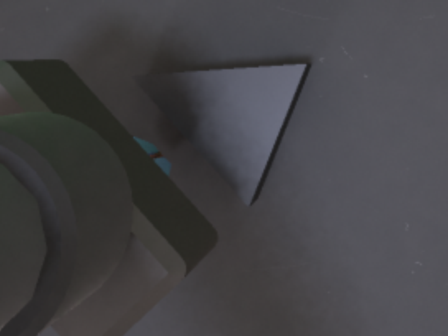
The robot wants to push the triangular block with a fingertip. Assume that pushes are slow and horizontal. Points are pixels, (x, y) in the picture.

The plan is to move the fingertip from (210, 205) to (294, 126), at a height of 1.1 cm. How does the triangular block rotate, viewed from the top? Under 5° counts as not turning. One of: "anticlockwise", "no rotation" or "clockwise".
anticlockwise
